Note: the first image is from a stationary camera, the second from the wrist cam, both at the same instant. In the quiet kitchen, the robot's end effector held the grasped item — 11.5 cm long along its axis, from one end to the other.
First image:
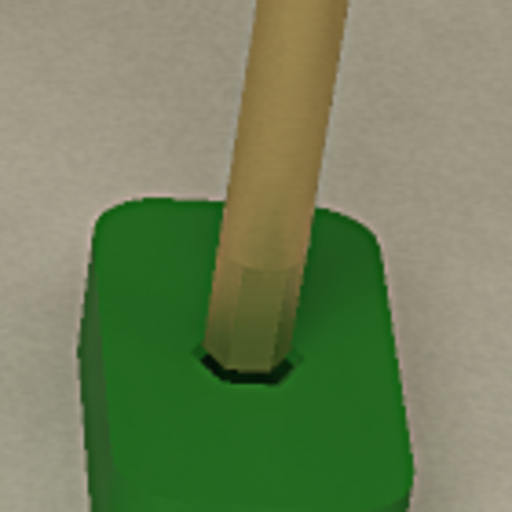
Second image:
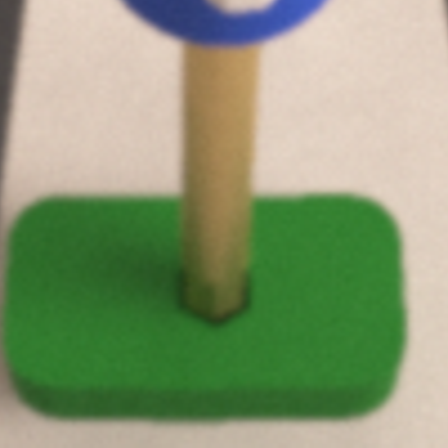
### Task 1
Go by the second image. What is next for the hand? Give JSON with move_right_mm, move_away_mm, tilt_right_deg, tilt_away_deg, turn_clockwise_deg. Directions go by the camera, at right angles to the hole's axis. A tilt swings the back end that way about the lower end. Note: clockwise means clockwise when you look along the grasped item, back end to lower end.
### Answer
{"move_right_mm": 0.0, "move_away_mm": 0.2, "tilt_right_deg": 0, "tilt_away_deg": 0, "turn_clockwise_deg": 0}
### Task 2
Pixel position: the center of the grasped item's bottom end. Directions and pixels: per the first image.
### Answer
[245, 353]
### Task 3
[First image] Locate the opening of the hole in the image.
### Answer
[248, 355]
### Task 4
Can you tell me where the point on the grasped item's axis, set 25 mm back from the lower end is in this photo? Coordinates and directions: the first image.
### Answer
[290, 77]
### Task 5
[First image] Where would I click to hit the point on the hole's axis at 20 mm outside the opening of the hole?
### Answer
[282, 135]
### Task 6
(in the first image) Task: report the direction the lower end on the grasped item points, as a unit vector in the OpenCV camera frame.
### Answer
[-0.04, 0.73, 0.68]
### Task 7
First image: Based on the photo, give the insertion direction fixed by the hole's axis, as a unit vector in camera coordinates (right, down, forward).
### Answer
[-0.04, 0.73, 0.68]
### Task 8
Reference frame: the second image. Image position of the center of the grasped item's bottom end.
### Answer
[213, 292]
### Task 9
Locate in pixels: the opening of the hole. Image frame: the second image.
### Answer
[213, 291]
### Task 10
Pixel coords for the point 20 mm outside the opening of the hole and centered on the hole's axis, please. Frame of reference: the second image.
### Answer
[215, 214]
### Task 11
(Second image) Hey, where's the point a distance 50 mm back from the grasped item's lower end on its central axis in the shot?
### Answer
[220, 69]
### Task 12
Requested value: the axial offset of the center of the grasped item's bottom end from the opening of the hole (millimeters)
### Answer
0.2 mm
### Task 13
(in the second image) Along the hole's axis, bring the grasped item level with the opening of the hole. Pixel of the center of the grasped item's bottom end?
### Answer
[213, 293]
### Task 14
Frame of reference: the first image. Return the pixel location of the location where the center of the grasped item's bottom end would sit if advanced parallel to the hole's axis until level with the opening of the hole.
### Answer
[245, 355]
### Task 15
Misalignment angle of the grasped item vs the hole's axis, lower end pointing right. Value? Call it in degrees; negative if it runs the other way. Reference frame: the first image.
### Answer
-0.2
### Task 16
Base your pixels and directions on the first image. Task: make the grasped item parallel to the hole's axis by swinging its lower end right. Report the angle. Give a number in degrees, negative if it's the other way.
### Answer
0.2
